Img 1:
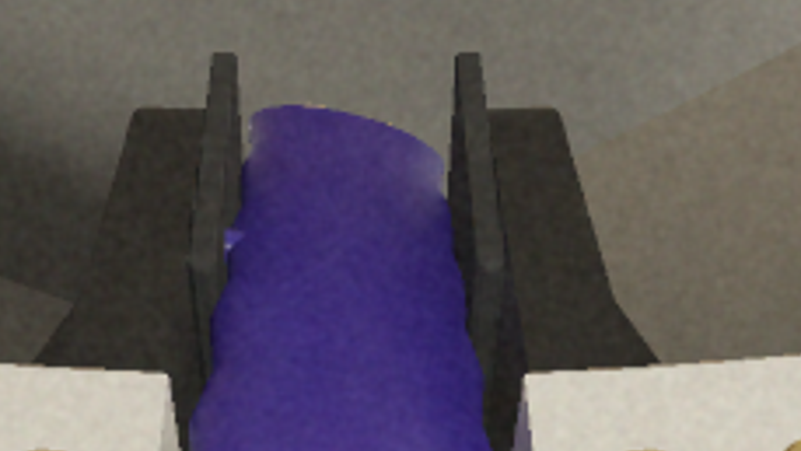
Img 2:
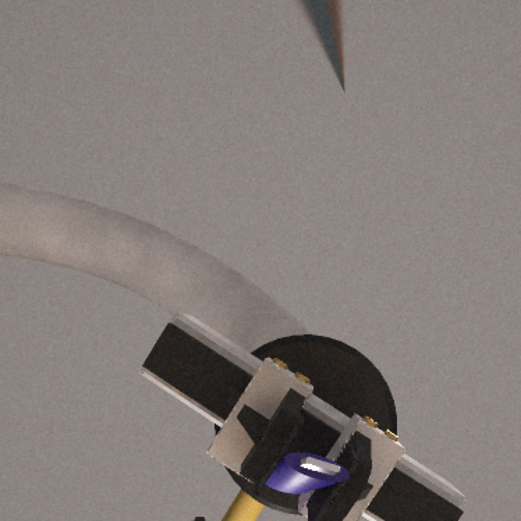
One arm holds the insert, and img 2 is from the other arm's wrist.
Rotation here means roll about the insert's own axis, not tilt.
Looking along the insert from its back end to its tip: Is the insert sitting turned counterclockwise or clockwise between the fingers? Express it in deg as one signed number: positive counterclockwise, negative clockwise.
-16

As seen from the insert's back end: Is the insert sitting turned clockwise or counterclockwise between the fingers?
Clockwise

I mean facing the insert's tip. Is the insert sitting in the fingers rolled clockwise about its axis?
No

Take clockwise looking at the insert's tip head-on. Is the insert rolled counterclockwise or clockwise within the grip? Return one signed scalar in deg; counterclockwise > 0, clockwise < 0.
+16
